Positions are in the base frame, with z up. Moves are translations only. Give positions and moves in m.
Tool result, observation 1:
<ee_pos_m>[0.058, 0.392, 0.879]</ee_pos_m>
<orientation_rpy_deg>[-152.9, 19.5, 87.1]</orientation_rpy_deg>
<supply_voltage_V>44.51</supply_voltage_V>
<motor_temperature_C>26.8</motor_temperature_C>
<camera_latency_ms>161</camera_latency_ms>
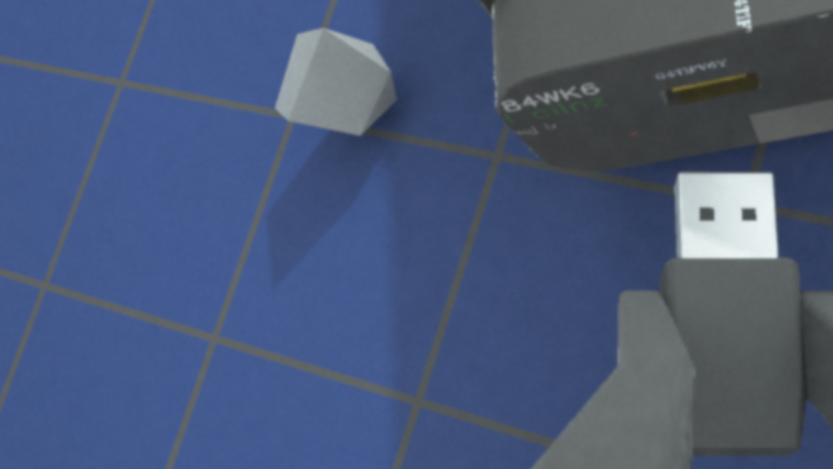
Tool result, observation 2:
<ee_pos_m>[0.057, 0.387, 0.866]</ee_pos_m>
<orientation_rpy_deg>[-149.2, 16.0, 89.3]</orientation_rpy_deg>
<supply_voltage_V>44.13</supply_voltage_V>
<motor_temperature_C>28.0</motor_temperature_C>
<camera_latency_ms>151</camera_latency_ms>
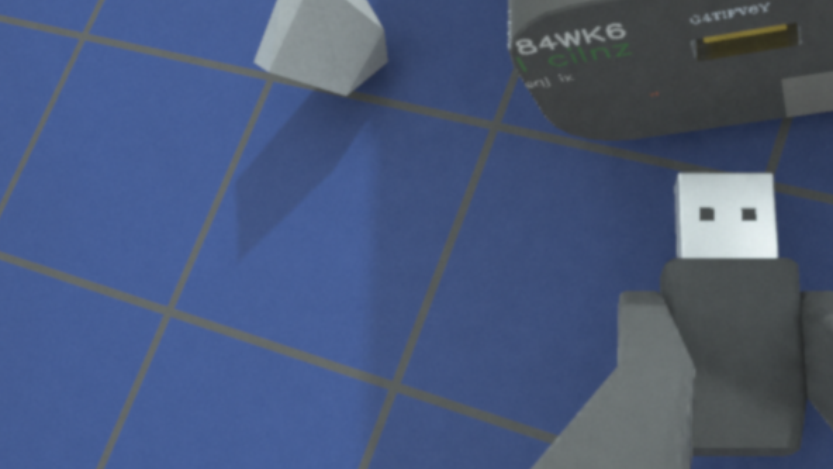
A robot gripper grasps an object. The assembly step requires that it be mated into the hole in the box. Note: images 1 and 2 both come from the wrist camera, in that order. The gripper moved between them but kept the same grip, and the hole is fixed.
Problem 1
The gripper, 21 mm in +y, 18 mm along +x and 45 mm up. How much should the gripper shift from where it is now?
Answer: [0.018, 0.021, 0.045]
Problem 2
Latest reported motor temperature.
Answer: 28.0 C
